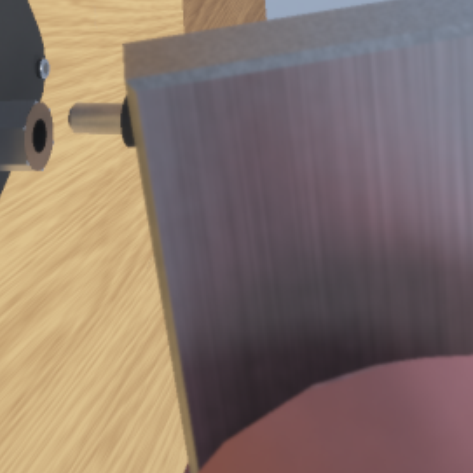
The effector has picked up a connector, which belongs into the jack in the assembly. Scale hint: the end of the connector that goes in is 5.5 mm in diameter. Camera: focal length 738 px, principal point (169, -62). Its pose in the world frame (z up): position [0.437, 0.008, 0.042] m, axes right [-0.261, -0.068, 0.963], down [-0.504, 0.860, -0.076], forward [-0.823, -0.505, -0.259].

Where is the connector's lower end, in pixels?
(72, 117)
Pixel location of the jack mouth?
(39, 135)
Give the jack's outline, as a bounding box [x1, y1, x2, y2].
[32, 118, 46, 153]
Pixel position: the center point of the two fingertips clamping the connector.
(219, 112)
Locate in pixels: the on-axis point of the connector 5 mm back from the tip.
(98, 118)
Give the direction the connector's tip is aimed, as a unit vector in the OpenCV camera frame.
[-0.96, 0.04, 0.26]
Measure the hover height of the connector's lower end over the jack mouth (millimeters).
5.2 mm
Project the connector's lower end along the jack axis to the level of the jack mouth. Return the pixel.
(46, 118)
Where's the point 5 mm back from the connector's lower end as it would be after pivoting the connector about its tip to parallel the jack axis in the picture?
(98, 117)
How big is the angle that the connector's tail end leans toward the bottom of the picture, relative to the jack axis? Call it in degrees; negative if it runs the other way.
1.9
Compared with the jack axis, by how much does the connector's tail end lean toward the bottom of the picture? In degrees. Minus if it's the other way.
1.9
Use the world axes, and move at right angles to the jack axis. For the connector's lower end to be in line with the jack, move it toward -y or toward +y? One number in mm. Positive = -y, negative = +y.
-3.7
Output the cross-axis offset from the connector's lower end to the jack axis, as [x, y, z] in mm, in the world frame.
[1.6, 3.7, 0.0]
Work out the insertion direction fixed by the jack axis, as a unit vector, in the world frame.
[0.00, 0.00, -1.00]
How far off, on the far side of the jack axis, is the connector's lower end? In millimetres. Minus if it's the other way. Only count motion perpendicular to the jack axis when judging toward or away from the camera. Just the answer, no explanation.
2.6
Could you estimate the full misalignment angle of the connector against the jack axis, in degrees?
1.9°
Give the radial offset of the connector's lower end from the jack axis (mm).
4.1 mm
